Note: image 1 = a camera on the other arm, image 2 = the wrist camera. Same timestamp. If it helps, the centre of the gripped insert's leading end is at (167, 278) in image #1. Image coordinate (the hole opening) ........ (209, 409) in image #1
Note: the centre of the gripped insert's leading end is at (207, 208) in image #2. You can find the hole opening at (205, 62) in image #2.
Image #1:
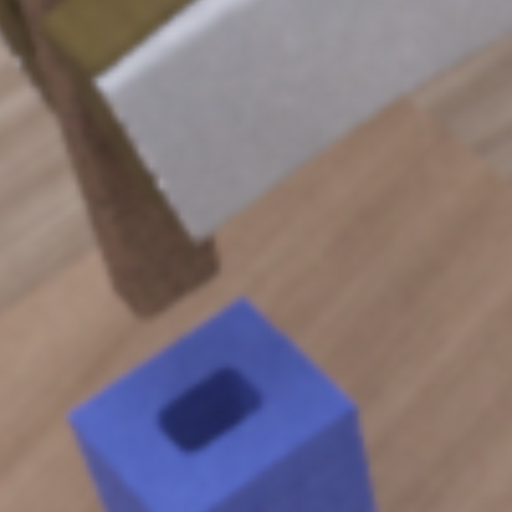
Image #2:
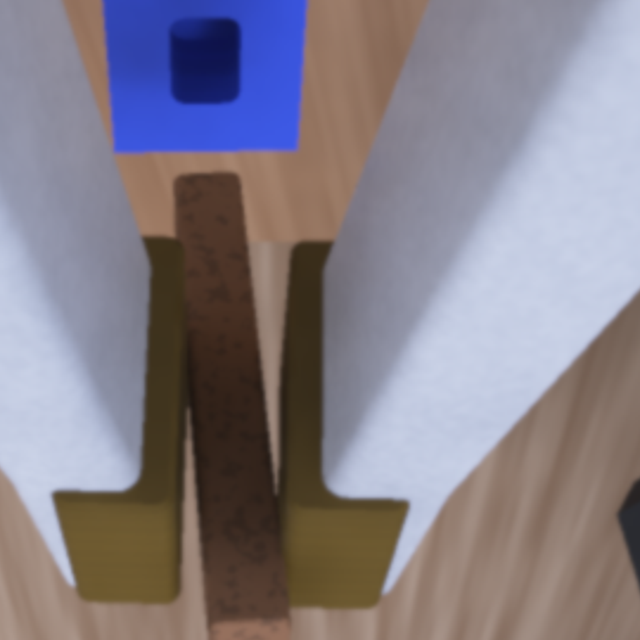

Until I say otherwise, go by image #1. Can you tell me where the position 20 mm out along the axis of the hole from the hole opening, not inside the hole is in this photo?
(172, 283)

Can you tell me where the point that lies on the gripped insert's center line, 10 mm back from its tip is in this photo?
(147, 211)

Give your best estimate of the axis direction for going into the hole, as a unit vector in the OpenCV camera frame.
[0.02, 0.53, 0.85]

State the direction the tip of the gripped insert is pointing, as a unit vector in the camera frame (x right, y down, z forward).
[0.01, 0.49, 0.87]

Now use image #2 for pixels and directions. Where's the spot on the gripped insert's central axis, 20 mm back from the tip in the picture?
(223, 374)

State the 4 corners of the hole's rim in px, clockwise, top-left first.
(168, 18), (241, 17), (240, 103), (171, 104)

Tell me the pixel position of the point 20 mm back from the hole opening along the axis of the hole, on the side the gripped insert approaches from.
(209, 202)

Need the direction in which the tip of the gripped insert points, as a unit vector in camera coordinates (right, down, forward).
[-0.08, -0.87, 0.48]

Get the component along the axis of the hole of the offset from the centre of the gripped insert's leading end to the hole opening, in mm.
20.6

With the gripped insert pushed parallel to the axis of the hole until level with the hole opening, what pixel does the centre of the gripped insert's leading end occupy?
(202, 64)

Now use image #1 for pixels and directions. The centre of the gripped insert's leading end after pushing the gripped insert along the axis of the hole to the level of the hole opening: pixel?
(205, 409)

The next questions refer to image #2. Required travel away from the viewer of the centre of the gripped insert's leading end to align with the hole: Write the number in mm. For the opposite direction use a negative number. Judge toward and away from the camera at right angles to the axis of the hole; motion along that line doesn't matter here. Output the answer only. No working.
-0.2

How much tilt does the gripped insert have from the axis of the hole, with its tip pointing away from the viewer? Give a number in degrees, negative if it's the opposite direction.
-1

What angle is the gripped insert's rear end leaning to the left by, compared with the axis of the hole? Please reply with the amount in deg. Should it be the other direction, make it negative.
-3
